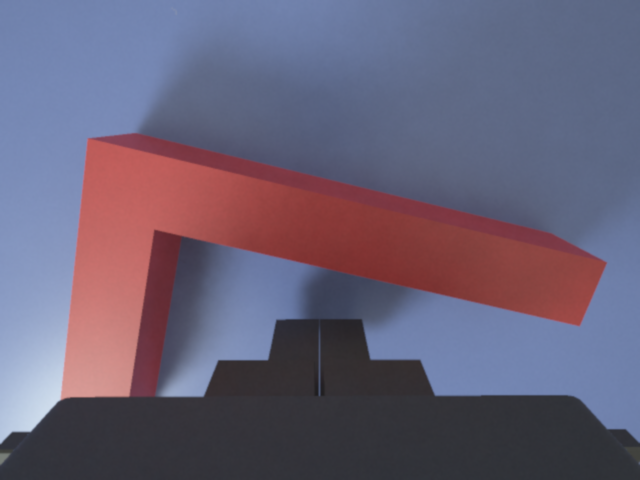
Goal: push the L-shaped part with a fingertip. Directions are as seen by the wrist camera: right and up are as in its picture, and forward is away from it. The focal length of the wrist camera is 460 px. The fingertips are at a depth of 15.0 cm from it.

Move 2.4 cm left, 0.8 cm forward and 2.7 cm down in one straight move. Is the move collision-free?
Yes.

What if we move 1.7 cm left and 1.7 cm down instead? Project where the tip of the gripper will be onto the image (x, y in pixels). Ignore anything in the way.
(268, 391)
